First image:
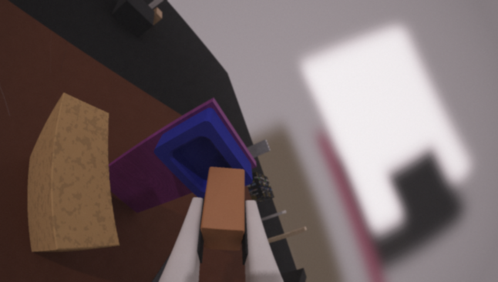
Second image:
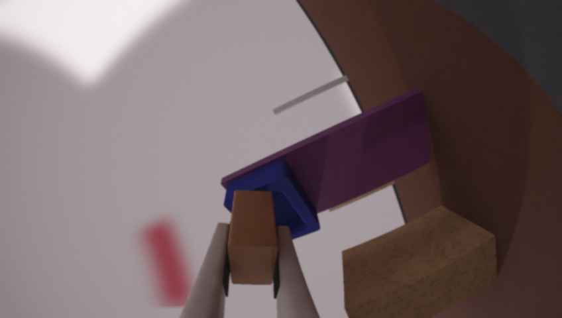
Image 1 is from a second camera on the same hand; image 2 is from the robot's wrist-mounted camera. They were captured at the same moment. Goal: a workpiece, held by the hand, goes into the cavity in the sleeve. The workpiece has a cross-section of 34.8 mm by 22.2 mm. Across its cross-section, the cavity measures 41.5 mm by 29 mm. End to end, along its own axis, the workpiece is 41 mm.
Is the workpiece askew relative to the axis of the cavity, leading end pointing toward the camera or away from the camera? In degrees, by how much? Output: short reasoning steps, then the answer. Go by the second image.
Leading end at (252, 213)
30 mm back along its center line: (252, 250)
If it were straight, that would be at (250, 254)
The difference has a component of 3.3 px toward the camera
At about 0.98 px/mm, that's 3.3 / 0.98 = 3.4 mm
Its tail end leans asin(3.4 / 30) = 7° that way, so its leading end points away from the camera
=> away, 7°
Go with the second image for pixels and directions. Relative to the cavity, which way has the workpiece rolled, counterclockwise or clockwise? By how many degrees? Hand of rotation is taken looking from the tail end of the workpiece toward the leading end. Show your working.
Across its leading end, its midline runs from (234, 212) to (270, 213)
Matched to the cavity, that would run from (237, 219) to (268, 205)
So it's rolled about 34° clockwise
=> clockwise, 34°
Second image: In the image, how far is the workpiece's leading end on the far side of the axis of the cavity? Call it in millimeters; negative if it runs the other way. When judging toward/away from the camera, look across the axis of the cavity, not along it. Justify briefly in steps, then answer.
The second image: leading end at (252, 213), cavity at (275, 218)
The first image: leading end at (226, 184), cavity at (204, 167)
Let g be the gap along the axis, d the offset away from the second image's camera, and s the offset to the right in the second image
s ≈ -14.7 mm
In the second image it looks -3.8 mm out along the axis: 0.76 g + 0.65 d + 0.04 s = -3.8
In the first image it looks 8.5 mm out along the axis: 0.68 g - 0.71 d + 0.16 s = 8.5
Solving: g = 4.9 mm, d = -10.6 mm
=> -10.6
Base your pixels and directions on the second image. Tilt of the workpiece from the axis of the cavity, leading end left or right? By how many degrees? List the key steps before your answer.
Leading end at (252, 213)
30 mm back along its center line: (252, 250)
If it were straight, that would be at (250, 254)
The difference has a component of 1.9 px right
At about 1.89 px/mm, that's 1.9 / 1.89 = 1.0 mm
Its tail end leans asin(1.0 / 30) = 2° that way, so its leading end points left
=> left, 2°
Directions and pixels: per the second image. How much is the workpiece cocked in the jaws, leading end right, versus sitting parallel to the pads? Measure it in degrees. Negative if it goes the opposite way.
-1
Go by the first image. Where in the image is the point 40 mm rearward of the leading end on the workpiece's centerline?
(222, 239)
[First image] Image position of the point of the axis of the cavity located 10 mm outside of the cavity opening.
(202, 178)
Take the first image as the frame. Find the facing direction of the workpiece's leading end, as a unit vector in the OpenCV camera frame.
[-0.01, -0.66, 0.75]
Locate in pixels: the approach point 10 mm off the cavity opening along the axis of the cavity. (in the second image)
(275, 229)
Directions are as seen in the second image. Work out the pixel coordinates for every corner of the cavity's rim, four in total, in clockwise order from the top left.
(239, 207), (280, 190), (306, 227), (271, 239)
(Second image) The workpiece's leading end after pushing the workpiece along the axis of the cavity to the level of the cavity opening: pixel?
(252, 207)
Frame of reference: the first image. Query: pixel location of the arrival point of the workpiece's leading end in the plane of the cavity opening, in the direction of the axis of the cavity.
(226, 179)
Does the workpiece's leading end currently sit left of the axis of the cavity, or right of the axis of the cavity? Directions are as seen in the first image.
right
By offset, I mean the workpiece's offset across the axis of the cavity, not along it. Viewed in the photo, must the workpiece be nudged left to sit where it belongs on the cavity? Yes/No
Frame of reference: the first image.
Yes
